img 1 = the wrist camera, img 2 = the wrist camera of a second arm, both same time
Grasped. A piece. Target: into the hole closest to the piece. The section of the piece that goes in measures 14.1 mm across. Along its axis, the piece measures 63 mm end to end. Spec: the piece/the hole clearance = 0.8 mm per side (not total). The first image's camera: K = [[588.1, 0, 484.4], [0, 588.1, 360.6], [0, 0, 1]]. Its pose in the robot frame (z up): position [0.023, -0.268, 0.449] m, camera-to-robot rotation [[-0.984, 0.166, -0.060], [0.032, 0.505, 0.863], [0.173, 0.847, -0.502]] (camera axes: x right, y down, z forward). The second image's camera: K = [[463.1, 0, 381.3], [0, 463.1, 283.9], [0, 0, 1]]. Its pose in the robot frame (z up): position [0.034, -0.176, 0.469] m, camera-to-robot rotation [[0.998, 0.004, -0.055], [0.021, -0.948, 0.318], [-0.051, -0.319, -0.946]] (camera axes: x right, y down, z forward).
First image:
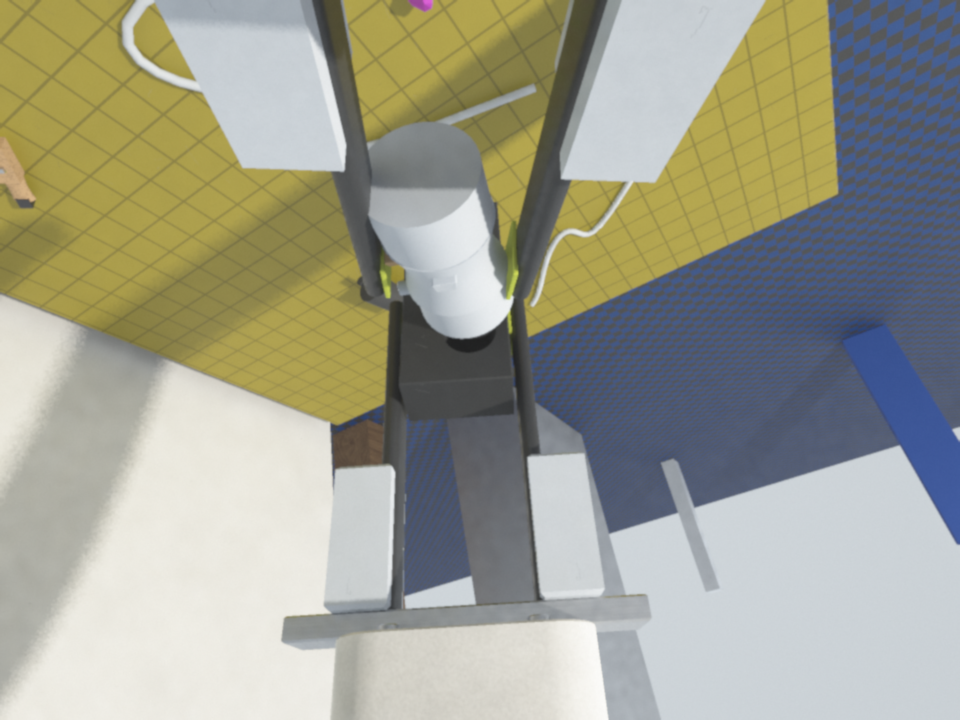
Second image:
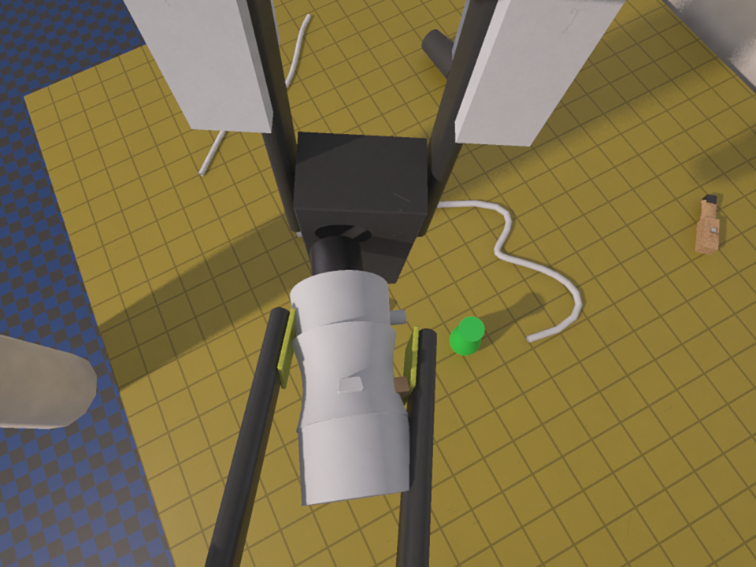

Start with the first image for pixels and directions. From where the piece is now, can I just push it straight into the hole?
Not yet. Tilt the piece's tail end 8 degrees right and 12 degrees farther from the camera, pivoting on its tip. Move the piece 2.3 mm left and 2.4 mm closer to the camera. Then slide it straight in.
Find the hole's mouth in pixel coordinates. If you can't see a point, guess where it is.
(469, 331)
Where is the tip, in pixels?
(475, 317)
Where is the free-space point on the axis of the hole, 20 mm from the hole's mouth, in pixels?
(464, 284)
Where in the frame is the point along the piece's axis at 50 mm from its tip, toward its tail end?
(433, 213)
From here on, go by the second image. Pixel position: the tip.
(335, 248)
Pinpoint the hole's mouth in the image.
(343, 234)
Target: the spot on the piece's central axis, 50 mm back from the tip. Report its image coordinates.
(354, 435)
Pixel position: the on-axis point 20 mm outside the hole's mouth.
(340, 306)
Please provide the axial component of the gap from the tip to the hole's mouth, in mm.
3.3 mm
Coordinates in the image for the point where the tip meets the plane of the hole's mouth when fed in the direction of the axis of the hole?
(335, 237)
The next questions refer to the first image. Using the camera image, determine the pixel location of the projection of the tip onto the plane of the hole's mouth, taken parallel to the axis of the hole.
(476, 324)
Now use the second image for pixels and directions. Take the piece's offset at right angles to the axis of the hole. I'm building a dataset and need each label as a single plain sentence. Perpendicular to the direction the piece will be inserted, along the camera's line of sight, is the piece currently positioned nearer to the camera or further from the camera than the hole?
It is positioned further from the camera.
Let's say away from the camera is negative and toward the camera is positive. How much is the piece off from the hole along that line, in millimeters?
-2.5 mm
